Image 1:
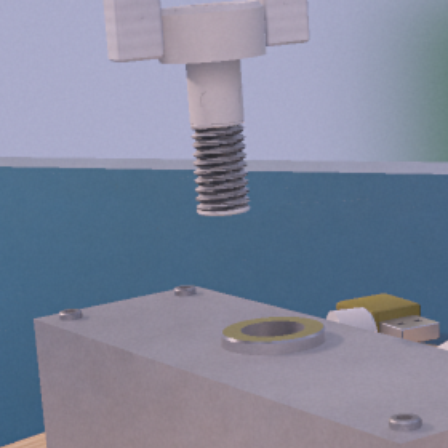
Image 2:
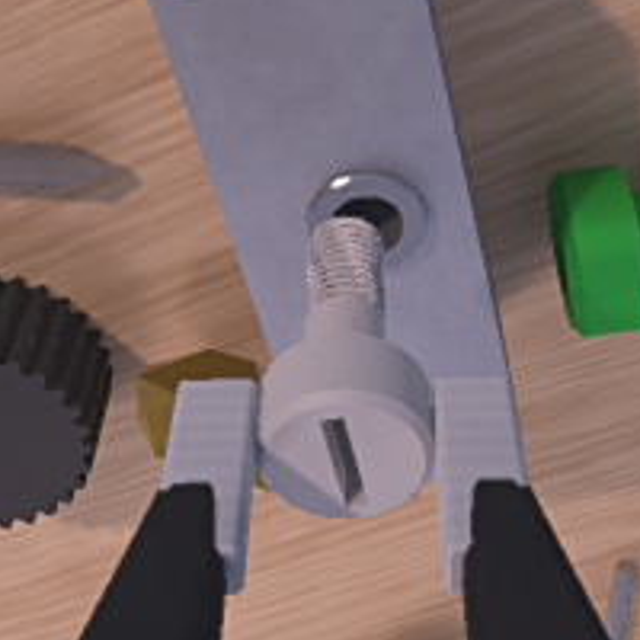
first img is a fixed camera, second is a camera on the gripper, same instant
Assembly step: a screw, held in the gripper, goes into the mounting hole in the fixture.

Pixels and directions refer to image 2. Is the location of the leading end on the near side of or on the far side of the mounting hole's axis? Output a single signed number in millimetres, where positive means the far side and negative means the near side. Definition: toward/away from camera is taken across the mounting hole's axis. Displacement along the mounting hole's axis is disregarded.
-12

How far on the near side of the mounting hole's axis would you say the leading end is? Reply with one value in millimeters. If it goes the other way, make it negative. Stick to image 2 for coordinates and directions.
12
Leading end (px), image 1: (223, 211)
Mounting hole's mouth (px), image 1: (272, 328)
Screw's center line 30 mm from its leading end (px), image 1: (211, 42)
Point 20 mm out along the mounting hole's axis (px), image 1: (266, 217)
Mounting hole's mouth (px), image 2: (366, 226)
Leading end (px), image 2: (345, 244)
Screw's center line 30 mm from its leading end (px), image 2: (345, 416)
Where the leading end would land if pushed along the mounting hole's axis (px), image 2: (345, 161)
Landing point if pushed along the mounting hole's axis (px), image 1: (230, 318)

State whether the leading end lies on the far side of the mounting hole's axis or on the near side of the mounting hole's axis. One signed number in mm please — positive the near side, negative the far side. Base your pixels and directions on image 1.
-10

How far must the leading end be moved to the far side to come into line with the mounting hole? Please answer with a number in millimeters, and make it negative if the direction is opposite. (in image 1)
-10
